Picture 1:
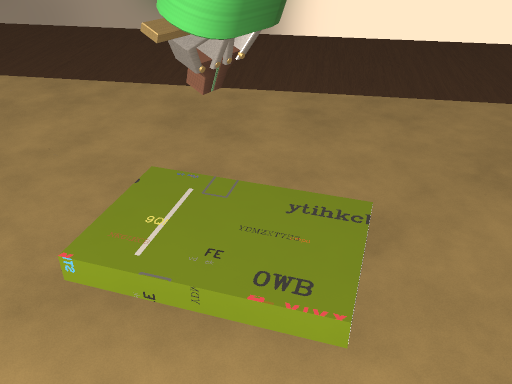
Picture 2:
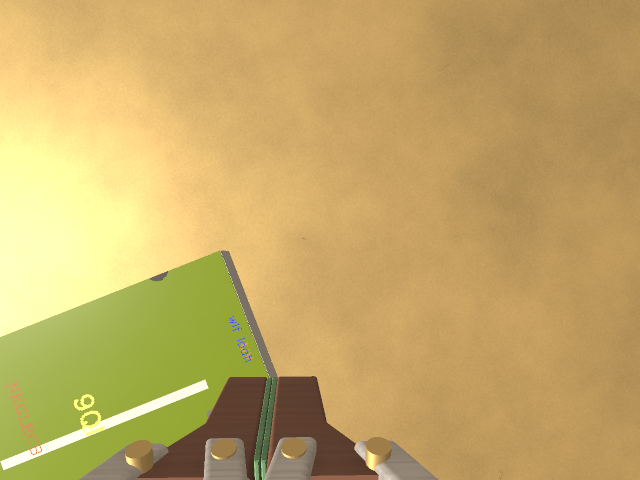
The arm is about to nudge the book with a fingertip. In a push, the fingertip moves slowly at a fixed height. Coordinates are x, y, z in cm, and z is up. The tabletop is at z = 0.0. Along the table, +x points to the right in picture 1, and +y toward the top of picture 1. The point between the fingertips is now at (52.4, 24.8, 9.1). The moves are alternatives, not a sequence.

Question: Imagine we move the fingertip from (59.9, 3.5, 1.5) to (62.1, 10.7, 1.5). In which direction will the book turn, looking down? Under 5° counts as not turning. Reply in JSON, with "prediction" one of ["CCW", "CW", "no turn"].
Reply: {"prediction": "CCW"}

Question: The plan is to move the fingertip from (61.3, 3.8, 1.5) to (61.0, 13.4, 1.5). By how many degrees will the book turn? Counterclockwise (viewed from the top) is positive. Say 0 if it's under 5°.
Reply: 21

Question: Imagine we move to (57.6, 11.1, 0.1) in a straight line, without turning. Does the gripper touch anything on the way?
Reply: Yes.

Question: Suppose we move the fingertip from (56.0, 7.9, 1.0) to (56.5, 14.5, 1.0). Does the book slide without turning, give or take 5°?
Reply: No

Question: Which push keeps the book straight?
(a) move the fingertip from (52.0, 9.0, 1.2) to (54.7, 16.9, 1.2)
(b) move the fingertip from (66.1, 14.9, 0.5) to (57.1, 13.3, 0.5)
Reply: (a)

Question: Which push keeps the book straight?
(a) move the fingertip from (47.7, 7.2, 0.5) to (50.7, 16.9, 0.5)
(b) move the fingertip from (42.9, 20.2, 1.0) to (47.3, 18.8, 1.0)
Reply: (b)
